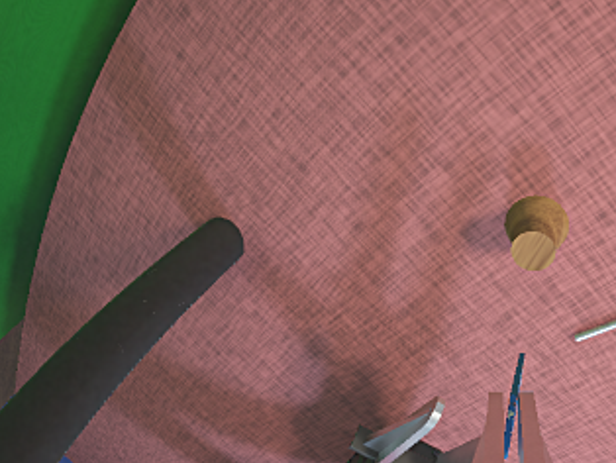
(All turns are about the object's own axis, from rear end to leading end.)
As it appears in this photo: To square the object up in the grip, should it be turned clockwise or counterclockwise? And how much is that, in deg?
counterclockwise, 7 deg
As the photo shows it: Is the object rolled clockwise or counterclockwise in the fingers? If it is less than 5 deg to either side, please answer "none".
clockwise
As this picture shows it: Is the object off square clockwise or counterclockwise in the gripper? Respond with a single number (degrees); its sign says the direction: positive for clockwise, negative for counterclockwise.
+7
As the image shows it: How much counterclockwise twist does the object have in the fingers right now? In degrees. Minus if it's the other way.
-7
